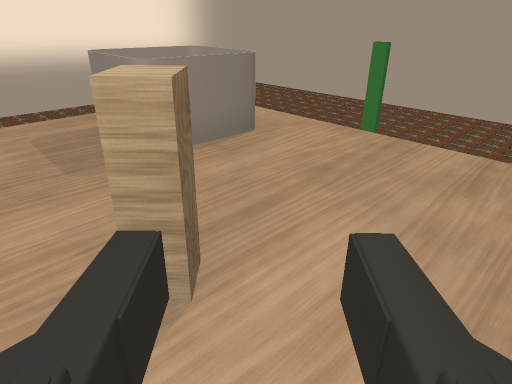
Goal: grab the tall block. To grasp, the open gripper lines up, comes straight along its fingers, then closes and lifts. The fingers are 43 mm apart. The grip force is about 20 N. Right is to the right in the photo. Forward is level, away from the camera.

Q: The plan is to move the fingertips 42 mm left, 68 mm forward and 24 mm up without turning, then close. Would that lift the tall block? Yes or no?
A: Yes
